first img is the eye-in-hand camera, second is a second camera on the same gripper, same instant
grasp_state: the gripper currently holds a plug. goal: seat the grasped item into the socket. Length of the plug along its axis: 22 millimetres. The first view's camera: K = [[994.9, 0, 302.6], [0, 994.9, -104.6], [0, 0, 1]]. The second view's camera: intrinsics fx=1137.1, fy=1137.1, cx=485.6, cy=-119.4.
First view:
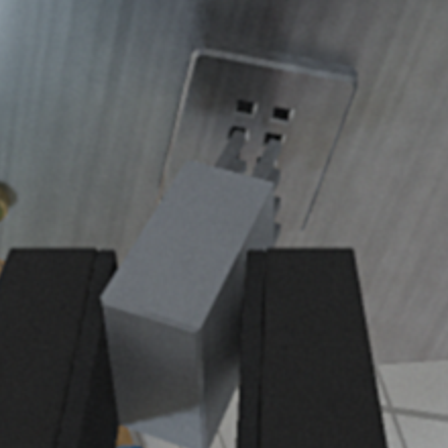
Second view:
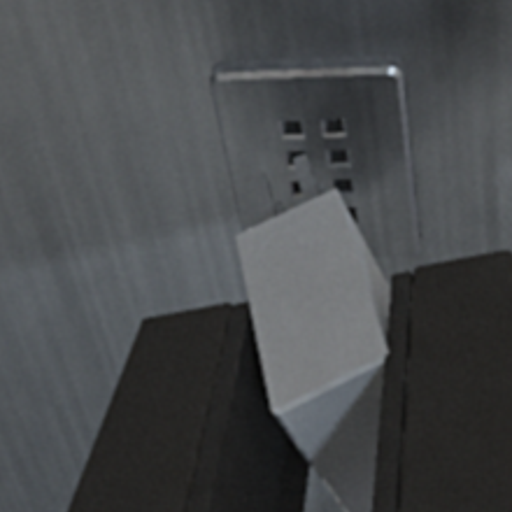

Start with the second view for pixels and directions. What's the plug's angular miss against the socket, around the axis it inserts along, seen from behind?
14 degrees counterclockwise
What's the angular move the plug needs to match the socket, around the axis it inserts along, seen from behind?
14 degrees clockwise
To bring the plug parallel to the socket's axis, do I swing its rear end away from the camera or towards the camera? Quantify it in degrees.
5° away
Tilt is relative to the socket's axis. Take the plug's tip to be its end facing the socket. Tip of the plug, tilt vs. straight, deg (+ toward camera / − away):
-5°
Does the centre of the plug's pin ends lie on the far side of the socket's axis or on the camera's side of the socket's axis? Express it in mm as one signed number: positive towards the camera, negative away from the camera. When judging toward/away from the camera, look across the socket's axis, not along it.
0
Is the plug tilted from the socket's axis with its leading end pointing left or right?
Left
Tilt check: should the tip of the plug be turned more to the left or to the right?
right
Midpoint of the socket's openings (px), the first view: [251, 149]
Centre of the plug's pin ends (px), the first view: [258, 182]
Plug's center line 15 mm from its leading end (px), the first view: [192, 309]
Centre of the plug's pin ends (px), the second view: [303, 210]
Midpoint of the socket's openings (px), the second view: [319, 173]
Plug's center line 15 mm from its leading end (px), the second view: [345, 359]
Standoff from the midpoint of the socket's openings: 4 mm
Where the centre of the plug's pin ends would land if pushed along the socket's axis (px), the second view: [309, 174]
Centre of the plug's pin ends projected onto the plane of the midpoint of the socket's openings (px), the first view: [261, 150]
